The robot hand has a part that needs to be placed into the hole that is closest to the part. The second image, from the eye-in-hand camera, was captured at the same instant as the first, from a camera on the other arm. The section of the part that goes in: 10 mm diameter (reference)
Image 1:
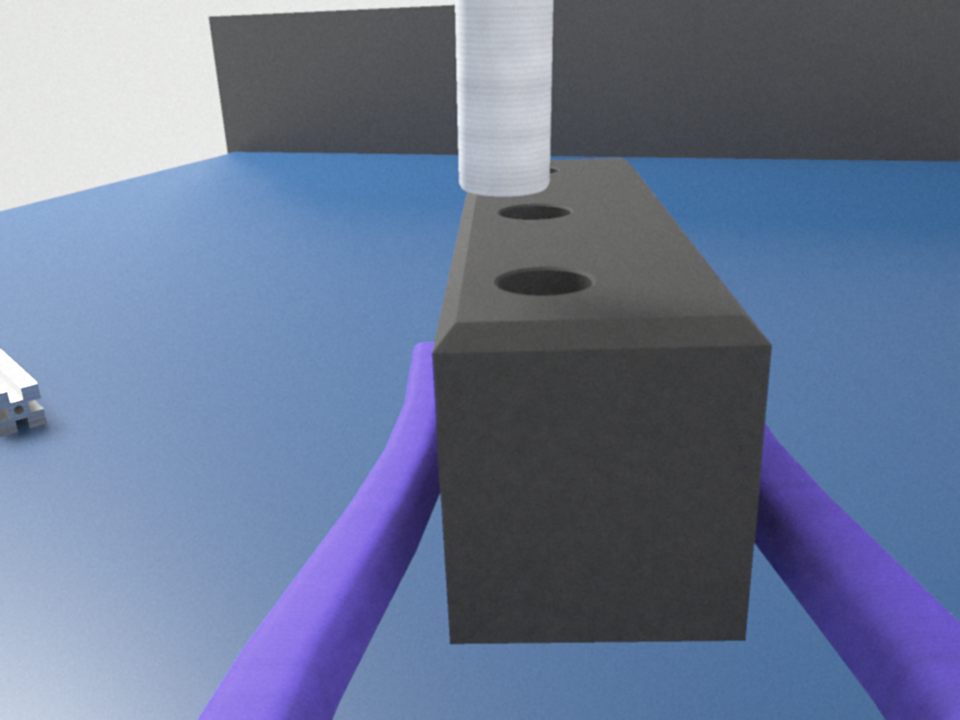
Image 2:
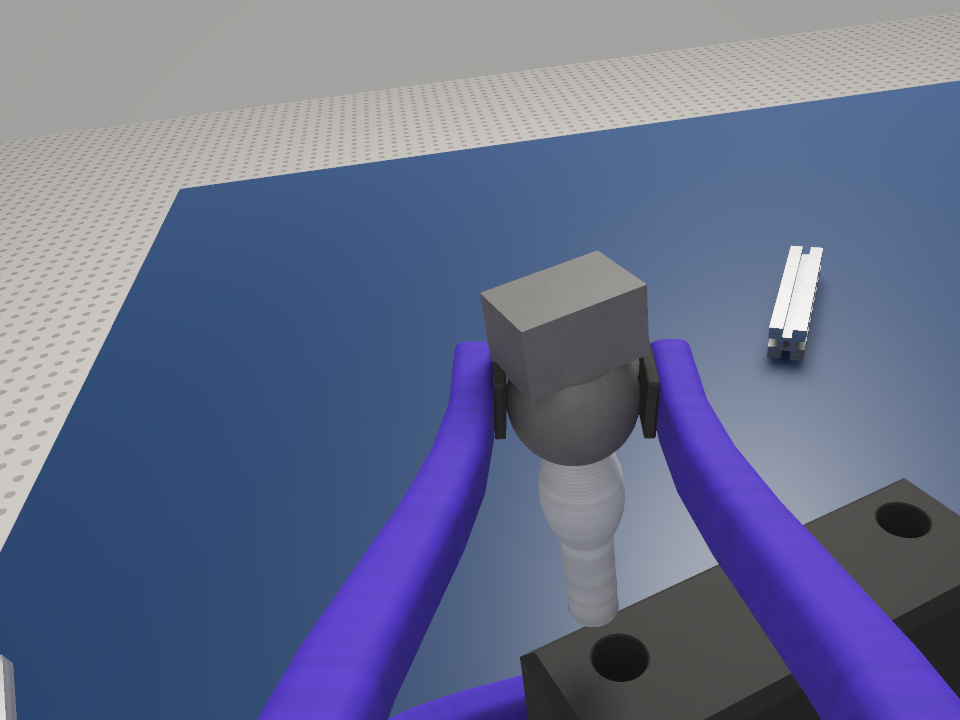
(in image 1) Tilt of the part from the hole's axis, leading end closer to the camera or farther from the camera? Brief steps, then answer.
Leading end at (504, 186)
10 mm back along its center line: (504, 92)
If it were straight, that would be at (501, 92)
The difference has a component of 0.4 px closer to the camera
At about 0.87 px/mm, that's 0.4 / 0.87 = 0.5 mm
Its tail end leans asin(0.5 / 10) = 3° that way, so its leading end points farther from the camera
Answer: farther

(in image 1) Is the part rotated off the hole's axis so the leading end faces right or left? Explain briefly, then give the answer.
Leading end at (504, 186)
10 mm back along its center line: (504, 92)
If it were straight, that would be at (501, 92)
The difference has a component of 2.6 px right
At about 9.39 px/mm, that's 2.6 / 9.39 = 0.3 mm
Its tail end leans asin(0.3 / 10) = 2° that way, so its leading end points left
Answer: left

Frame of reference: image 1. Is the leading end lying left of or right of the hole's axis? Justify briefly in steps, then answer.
Leading end at (504, 186), hole at (544, 280)
Gap along the axis ≈ 11.9 mm
Pushed straight in, it lands at (507, 288)
Its miss has a component of 37.5 px left
Scale that way ≈ 8.53 px/mm
Offset = 37.5 / 8.53 = 4.4 mm
Answer: left

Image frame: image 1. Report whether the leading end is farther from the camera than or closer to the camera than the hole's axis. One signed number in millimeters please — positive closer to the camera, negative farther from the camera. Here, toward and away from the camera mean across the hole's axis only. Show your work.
Image 1: leading end at (504, 186), hole at (544, 280)
Image 2: leading end at (593, 607), hole at (619, 657)
Let g be the gap along the axis, d the offset away from image 1's camera, and s the offset to the right in image 1
s ≈ -4.4 mm
In image 1 it looks 10.5 mm out along the axis: 0.96 g + 0.29 d + 0.01 s = 10.5
In image 2 it looks -4.8 mm across the axis (right is positive): 0.87 d + 0.5 s = -4.8
Solving: g = 11.9 mm, d = -3.0 mm
Answer: 3.0
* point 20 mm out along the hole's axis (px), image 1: (542, 106)
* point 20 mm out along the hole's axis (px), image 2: (616, 587)
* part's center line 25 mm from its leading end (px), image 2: (584, 517)
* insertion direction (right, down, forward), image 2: [0.11, 0.84, 0.53]
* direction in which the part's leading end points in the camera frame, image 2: [0.14, 0.82, 0.56]
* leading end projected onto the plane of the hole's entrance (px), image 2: (595, 647)

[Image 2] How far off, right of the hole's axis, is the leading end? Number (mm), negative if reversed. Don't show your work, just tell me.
-4.7
